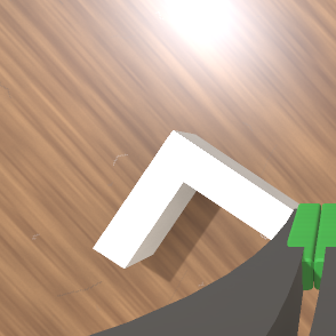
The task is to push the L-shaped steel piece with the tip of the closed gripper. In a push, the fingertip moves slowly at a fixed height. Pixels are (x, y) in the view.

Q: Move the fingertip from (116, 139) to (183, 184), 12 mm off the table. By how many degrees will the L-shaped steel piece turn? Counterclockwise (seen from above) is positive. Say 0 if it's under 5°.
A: 0
